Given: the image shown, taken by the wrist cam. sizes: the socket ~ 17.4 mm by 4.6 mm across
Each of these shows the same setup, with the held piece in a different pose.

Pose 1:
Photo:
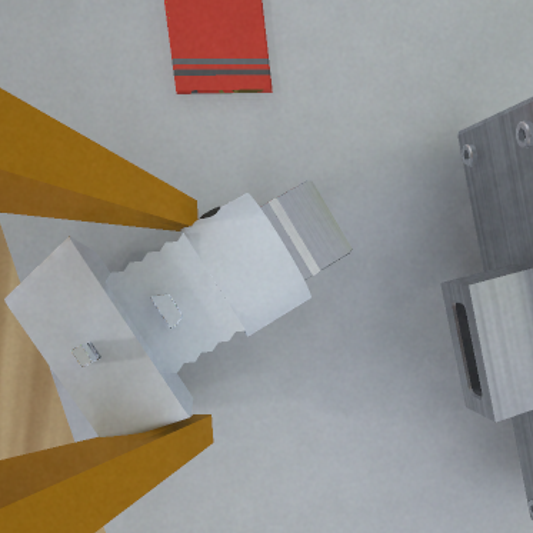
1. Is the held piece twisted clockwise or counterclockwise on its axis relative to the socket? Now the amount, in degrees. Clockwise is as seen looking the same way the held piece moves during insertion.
5 degrees counterclockwise
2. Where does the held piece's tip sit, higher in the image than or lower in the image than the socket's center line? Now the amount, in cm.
3.0 cm higher
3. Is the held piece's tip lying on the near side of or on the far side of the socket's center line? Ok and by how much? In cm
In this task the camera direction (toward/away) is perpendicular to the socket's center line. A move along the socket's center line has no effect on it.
1.2 cm to the far side
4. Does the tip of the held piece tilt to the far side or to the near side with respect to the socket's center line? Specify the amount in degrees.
1 degree to the near side

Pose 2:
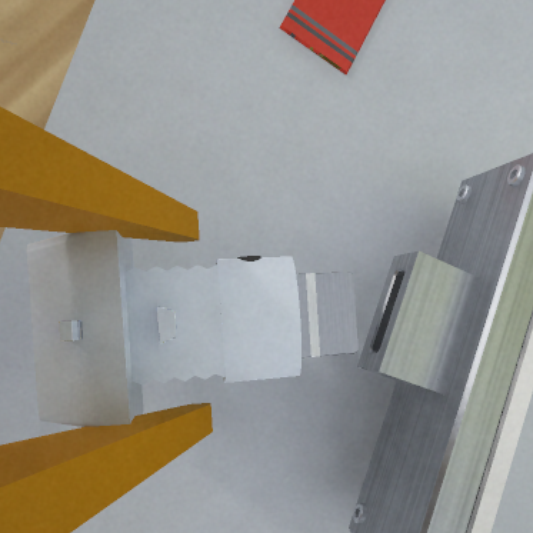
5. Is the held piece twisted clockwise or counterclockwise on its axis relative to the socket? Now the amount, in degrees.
0 degrees
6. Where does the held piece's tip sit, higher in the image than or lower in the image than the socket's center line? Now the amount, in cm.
0.3 cm lower
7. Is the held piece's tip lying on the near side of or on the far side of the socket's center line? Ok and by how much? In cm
0.2 cm to the near side
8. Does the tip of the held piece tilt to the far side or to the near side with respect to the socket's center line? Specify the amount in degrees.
3 degrees to the near side

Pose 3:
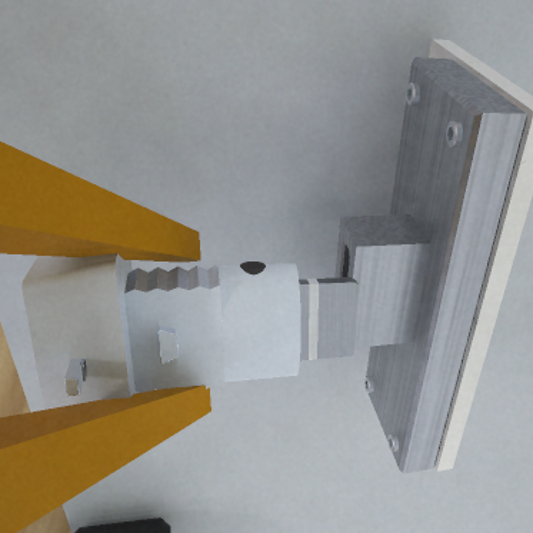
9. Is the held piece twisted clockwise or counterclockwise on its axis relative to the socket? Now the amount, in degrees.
13 degrees counterclockwise
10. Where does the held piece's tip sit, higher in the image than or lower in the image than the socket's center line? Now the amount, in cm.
0.7 cm lower
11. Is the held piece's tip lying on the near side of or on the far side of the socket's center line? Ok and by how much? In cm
0.8 cm to the near side
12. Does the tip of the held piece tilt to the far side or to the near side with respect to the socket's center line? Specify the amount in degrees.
1 degree to the near side

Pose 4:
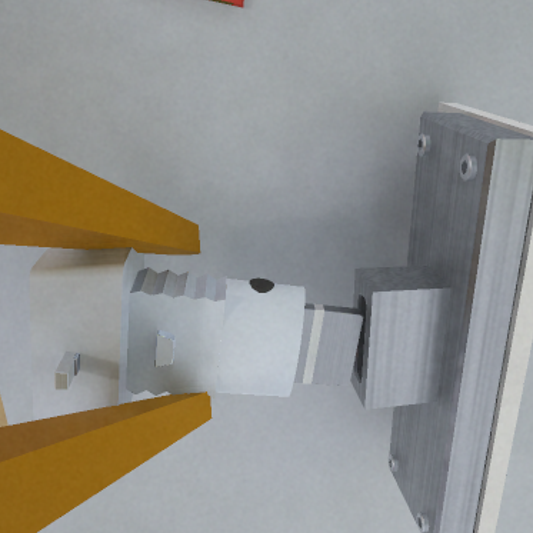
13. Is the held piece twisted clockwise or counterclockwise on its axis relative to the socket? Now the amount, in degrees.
1 degree clockwise
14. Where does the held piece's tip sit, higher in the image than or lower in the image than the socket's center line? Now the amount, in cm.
0.2 cm lower
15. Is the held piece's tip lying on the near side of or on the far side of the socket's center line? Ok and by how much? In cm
0.0 cm
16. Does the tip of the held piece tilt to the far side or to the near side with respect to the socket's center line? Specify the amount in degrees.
1 degree to the near side

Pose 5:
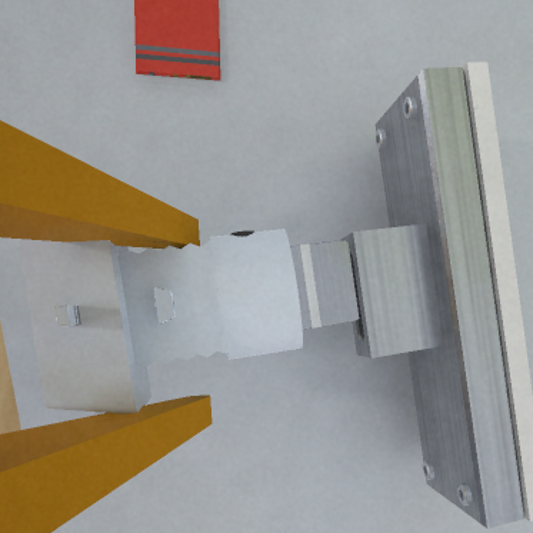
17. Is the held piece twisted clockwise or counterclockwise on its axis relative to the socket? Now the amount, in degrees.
0 degrees
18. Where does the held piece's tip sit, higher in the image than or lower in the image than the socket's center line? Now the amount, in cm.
0.3 cm higher
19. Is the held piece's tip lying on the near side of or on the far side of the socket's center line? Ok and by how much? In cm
0.6 cm to the near side
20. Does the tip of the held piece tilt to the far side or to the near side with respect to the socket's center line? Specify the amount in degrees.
0 degrees

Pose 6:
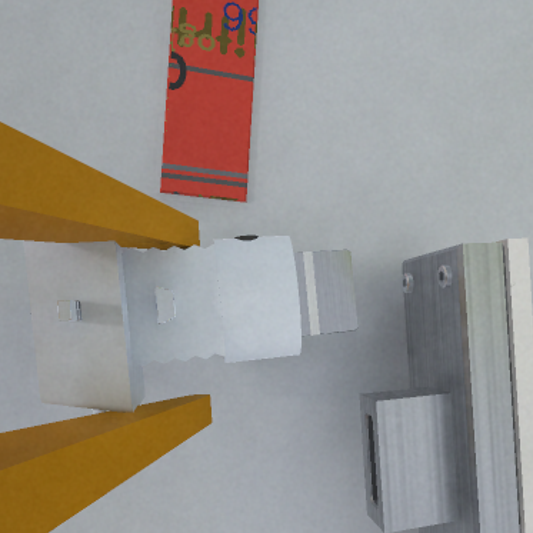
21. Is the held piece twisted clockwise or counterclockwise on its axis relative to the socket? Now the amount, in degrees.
0 degrees
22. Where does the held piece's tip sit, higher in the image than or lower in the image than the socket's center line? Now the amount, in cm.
3.3 cm higher
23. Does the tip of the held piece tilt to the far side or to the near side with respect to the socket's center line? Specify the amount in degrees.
0 degrees

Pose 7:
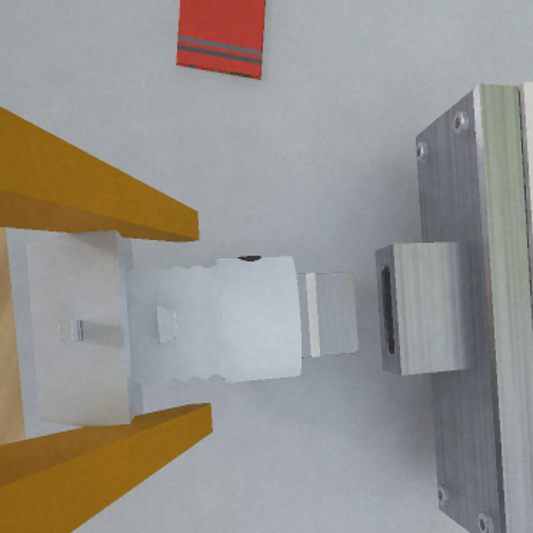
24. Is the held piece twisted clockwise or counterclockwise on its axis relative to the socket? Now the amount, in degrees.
0 degrees
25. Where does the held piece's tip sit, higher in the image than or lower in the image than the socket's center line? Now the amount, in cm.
0.0 cm
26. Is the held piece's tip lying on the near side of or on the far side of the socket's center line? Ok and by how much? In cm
0.0 cm
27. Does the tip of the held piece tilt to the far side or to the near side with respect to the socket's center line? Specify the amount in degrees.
0 degrees

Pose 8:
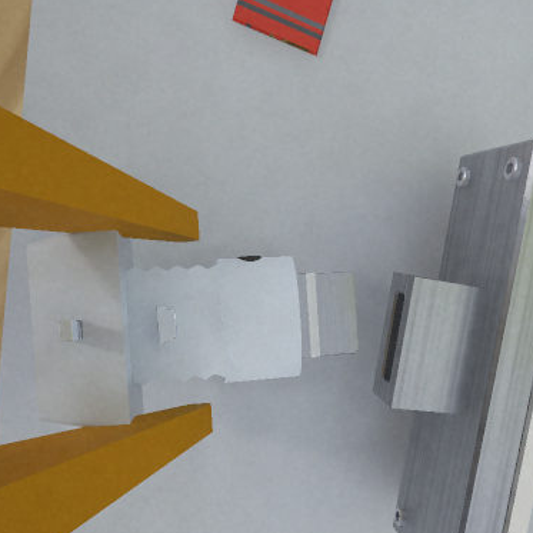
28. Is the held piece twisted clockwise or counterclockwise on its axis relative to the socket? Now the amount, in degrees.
9 degrees counterclockwise
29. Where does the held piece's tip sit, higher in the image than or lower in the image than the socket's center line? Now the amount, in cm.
0.4 cm higher
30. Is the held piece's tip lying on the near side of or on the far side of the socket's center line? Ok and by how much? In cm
0.3 cm to the far side
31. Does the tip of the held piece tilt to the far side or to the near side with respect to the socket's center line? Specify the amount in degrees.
2 degrees to the near side
